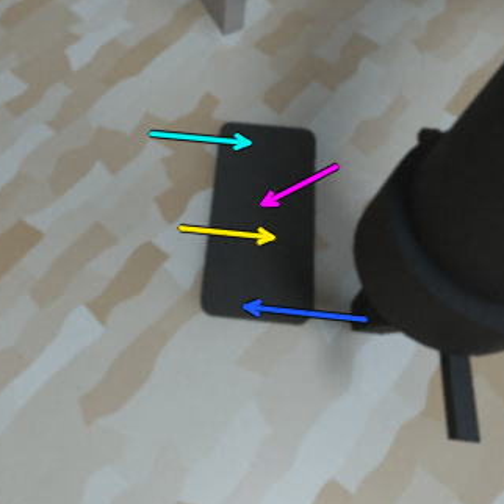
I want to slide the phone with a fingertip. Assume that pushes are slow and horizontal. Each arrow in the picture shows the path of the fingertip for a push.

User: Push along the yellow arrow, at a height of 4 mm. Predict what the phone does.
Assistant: It slides, and turns counterclockwise by about 20° (seen from above).
